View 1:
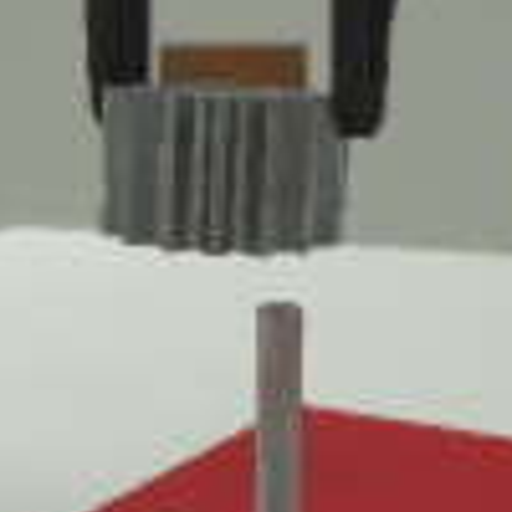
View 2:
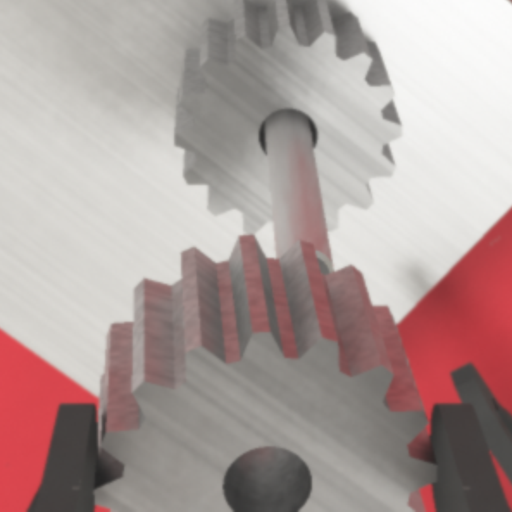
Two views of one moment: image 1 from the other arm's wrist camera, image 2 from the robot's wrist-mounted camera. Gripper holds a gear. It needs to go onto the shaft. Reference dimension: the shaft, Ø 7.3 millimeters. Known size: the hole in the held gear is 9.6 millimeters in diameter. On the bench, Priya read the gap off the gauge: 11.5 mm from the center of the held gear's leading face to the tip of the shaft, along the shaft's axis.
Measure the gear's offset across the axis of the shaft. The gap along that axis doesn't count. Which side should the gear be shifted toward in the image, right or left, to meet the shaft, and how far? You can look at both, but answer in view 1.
Right, 9.3 mm
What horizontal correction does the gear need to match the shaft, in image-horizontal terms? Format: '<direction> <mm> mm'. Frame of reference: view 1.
right 9.3 mm
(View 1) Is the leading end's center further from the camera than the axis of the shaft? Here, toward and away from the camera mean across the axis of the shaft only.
no
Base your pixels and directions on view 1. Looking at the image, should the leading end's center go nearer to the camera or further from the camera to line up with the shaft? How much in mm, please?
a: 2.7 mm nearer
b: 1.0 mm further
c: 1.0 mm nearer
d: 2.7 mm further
d
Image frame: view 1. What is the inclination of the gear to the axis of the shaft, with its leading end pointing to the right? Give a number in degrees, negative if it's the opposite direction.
-3
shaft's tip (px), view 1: (280, 305)
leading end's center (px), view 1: (220, 234)
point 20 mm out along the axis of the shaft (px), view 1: (282, 176)
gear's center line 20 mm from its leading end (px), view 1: (226, 101)
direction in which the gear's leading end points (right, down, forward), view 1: [-0.03, 0.97, 0.23]
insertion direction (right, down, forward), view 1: [0.01, 0.98, 0.20]
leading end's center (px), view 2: (252, 371)
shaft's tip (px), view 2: (306, 276)
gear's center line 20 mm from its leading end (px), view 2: (266, 475)
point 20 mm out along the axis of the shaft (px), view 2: (317, 362)
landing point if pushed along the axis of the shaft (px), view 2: (250, 322)
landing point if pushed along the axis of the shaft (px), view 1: (220, 308)
